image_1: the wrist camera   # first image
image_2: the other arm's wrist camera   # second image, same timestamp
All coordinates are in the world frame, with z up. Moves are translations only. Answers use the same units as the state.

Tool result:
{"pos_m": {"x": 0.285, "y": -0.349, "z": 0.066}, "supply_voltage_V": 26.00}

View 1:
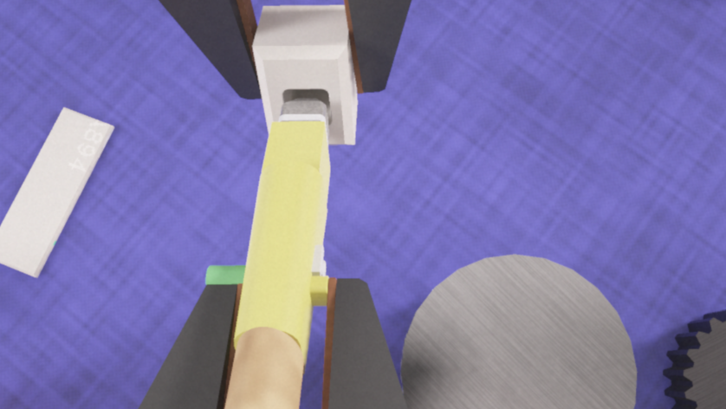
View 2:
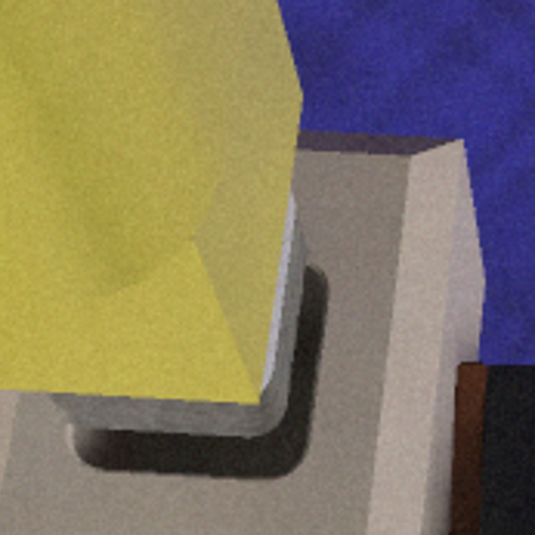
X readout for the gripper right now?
0.285
